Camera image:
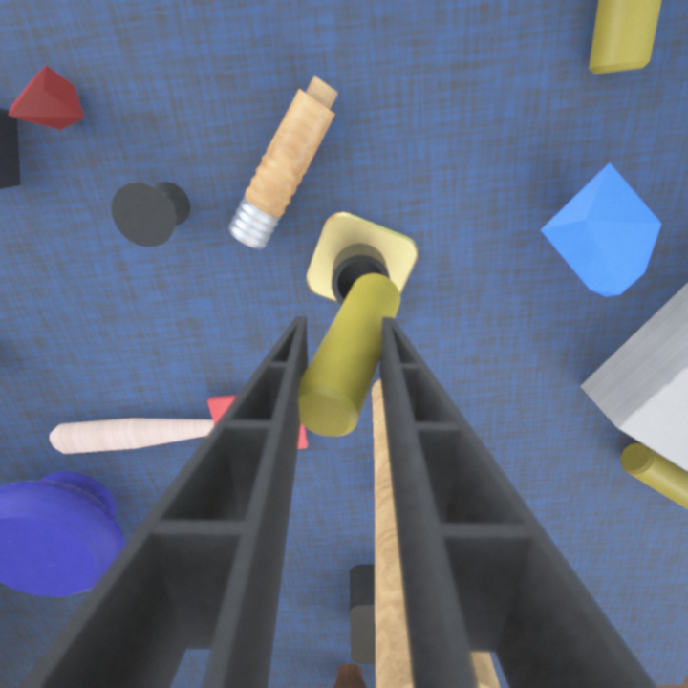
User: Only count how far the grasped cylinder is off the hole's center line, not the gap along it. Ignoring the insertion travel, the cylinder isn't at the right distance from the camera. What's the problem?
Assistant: It's too close to the camera.

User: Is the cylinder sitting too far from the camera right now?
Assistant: No

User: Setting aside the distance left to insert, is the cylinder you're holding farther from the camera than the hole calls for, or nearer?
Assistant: Nearer

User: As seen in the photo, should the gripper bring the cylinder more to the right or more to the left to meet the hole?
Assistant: It should bring it more to the left.

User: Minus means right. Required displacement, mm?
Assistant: 5 mm

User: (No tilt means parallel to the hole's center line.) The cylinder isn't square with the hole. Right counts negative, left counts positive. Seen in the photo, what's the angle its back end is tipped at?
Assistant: 17°

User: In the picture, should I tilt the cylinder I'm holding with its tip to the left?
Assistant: Yes

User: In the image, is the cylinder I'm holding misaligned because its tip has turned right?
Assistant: Yes

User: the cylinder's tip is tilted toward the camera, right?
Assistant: yes

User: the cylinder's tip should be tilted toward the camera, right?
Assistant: no

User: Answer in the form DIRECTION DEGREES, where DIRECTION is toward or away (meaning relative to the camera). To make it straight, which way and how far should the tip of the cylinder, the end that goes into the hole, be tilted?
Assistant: away 7
